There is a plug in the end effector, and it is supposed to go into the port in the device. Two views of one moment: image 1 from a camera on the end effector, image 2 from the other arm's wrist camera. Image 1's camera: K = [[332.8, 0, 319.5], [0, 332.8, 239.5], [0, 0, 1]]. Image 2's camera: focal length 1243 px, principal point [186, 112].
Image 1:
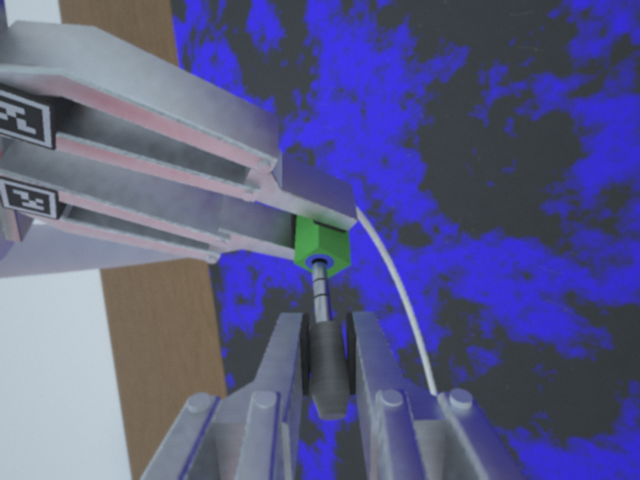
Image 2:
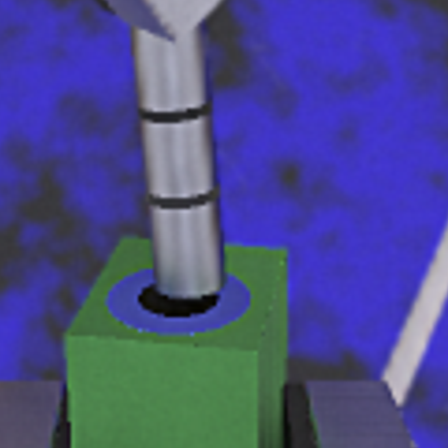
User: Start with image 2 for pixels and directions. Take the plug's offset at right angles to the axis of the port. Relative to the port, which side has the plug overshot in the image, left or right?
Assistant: Right
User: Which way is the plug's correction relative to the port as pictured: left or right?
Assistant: Left
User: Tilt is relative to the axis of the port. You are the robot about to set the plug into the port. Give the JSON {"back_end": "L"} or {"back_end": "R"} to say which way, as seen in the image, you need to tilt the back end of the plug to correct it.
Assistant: {"back_end": "R"}
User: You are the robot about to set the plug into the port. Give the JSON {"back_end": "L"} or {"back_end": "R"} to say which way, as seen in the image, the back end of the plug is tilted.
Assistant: {"back_end": "L"}
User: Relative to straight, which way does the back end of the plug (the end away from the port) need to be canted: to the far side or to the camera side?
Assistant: Camera side
